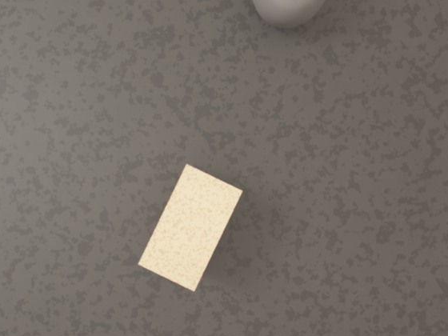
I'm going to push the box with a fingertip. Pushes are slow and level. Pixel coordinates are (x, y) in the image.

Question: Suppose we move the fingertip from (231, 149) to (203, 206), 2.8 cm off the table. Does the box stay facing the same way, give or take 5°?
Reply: Yes.
